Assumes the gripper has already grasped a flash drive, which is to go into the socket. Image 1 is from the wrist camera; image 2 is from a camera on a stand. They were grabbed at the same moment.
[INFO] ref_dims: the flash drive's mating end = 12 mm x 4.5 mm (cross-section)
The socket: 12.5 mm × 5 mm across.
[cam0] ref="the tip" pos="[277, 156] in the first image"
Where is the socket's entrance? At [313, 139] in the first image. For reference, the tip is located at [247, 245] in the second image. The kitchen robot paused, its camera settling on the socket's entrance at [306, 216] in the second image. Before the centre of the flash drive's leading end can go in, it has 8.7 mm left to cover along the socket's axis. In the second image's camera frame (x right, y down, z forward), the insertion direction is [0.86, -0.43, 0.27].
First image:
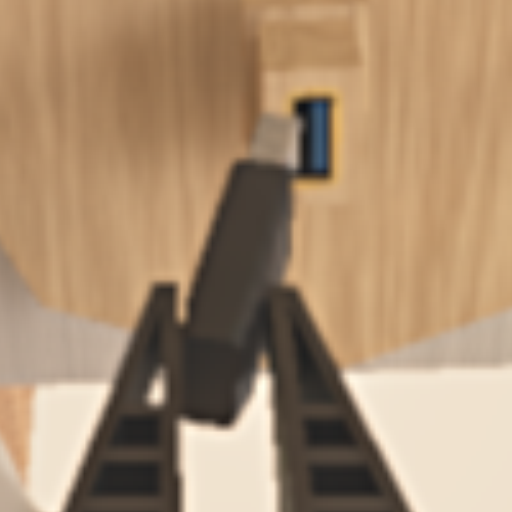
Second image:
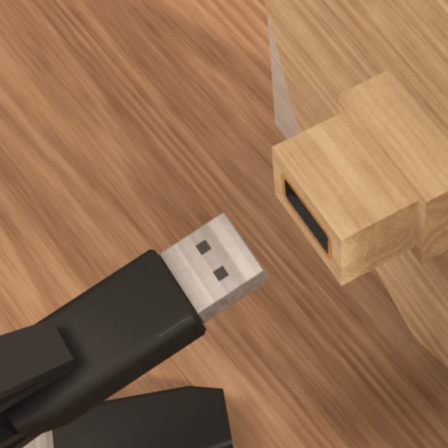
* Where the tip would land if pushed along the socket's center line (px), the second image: [296, 220]
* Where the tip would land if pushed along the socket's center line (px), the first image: [273, 119]
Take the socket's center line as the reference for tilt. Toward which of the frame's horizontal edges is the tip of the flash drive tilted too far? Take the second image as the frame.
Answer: Toward the top edge
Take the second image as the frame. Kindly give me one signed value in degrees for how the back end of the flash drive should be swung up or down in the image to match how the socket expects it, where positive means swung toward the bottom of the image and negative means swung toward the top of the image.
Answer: -6.4°
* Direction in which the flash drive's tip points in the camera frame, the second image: [0.83, -0.54, 0.10]
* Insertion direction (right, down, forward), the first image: [-0.01, -0.59, 0.81]
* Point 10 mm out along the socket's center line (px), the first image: [319, 182]
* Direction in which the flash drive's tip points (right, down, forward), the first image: [0.21, -0.59, 0.78]
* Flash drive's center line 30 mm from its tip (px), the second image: [79, 355]
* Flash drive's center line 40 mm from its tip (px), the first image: [214, 366]
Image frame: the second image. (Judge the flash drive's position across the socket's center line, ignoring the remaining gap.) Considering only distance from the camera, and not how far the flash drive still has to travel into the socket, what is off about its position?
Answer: It is too far from the camera
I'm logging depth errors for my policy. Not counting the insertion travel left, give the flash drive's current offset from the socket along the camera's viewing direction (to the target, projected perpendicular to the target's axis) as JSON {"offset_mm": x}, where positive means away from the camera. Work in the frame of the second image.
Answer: {"offset_mm": 6}
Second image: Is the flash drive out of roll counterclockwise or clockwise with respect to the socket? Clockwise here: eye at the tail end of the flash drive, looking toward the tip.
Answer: Clockwise
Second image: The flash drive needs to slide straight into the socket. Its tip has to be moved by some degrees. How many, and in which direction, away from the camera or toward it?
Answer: 10.5 degrees, away from the camera.
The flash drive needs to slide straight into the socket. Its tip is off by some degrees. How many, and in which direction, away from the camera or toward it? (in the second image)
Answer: 10.5 degrees, toward the camera.
